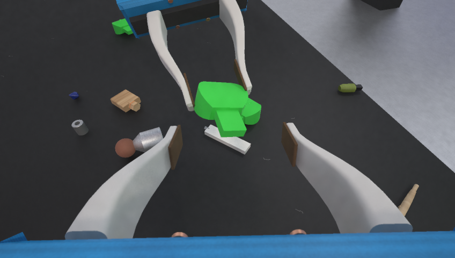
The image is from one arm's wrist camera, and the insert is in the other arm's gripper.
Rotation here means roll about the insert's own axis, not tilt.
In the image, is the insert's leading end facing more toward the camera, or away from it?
toward
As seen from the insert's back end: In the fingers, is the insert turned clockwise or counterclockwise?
counterclockwise
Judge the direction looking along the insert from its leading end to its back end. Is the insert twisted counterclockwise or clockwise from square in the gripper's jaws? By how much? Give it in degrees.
clockwise, 22 degrees
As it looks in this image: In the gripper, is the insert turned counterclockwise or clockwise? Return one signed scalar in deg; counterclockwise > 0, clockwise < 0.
-22
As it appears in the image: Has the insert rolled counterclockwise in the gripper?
no
